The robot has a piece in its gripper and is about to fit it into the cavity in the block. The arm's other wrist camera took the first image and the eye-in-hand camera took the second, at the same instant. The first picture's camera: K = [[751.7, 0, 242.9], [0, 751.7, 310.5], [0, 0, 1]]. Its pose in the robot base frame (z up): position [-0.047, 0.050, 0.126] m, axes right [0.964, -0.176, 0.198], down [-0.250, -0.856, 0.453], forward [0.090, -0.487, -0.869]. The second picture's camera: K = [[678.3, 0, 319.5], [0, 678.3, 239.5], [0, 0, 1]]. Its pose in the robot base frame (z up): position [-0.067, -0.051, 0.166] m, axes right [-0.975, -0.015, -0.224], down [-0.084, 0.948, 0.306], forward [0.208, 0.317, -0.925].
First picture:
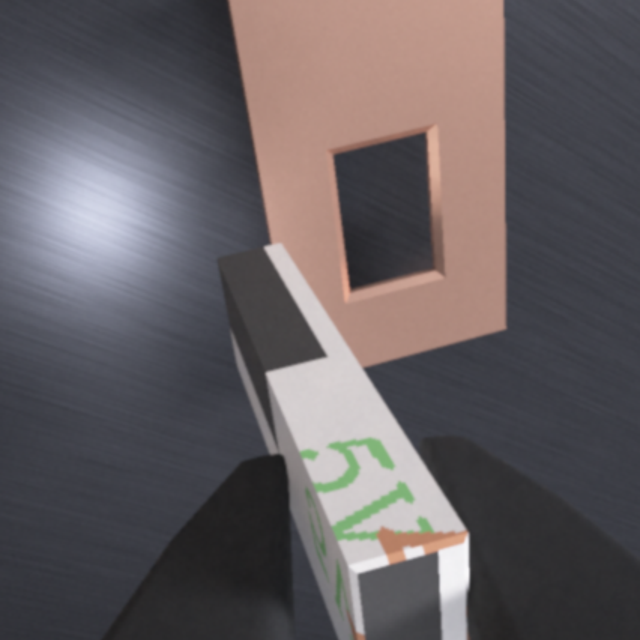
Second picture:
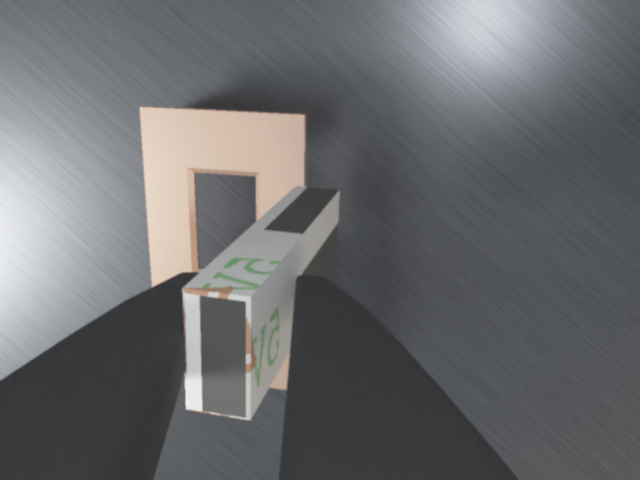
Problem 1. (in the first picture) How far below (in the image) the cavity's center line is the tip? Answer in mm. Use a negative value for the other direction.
8.8
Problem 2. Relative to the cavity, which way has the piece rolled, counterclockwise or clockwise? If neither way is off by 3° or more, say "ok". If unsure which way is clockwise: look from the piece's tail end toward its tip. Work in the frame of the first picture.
ok
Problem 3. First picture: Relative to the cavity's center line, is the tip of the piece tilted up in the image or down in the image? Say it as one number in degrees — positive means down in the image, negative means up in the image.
0
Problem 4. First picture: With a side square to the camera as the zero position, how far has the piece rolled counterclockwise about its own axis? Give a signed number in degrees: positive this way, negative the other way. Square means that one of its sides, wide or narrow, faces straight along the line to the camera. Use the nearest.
-14
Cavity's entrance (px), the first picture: [389, 217]
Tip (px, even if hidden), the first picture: [257, 304]
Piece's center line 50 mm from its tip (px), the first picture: [369, 538]
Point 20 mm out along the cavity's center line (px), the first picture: [440, 266]
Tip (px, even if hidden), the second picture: [316, 228]
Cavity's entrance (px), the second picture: [224, 225]
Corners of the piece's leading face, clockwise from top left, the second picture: [298, 187], [337, 191], [334, 269], [296, 264]
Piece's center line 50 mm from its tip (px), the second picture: [242, 323]
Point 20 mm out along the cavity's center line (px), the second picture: [191, 251]
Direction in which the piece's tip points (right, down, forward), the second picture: [0.22, -0.31, 0.93]
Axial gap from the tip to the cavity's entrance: 9.8 mm
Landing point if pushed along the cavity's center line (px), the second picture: [326, 216]
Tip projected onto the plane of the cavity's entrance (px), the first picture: [244, 278]
